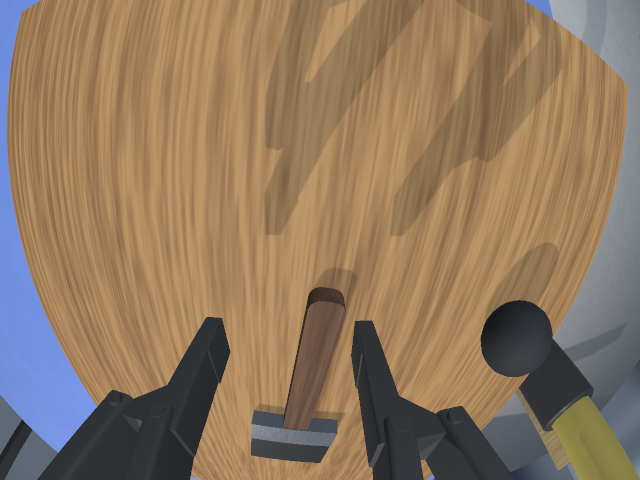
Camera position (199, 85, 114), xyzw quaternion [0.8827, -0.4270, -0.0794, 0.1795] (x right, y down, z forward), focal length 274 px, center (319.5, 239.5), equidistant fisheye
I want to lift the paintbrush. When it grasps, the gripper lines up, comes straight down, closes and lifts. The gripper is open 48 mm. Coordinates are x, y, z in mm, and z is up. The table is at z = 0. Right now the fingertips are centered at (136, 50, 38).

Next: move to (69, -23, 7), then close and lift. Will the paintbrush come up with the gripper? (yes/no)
no
